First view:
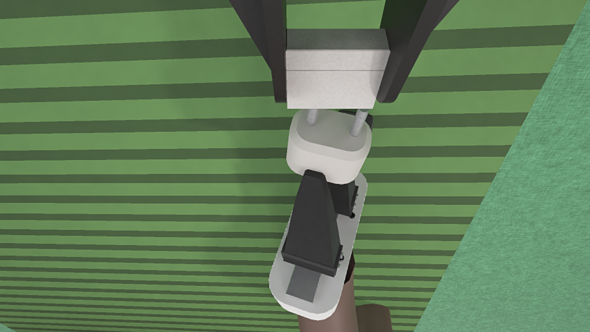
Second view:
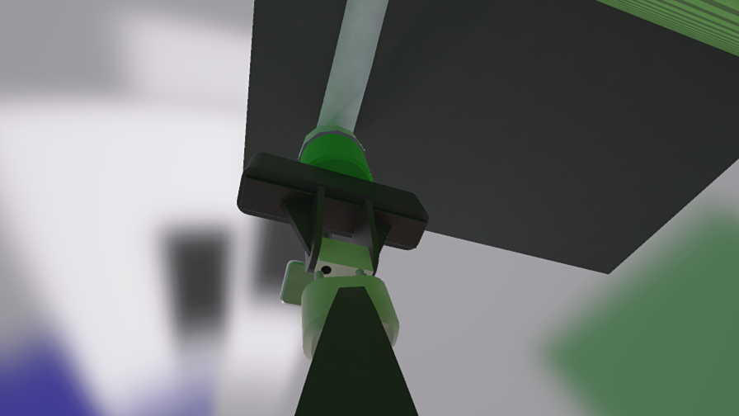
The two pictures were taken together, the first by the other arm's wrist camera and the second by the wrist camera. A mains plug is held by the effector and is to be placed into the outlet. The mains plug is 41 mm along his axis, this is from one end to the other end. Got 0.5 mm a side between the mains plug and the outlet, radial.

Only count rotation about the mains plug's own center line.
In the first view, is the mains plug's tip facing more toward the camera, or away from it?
toward
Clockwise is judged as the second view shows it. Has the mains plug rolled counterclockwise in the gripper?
no
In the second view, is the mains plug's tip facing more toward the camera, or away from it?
away
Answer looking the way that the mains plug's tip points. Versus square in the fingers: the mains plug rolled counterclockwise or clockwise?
clockwise
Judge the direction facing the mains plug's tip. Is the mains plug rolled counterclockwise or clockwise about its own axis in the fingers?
counterclockwise
